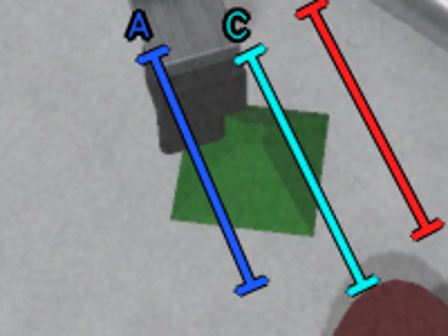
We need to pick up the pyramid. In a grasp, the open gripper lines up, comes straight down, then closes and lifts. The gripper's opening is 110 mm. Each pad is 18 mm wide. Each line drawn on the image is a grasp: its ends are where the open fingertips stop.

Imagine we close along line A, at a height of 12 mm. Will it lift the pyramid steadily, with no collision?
No
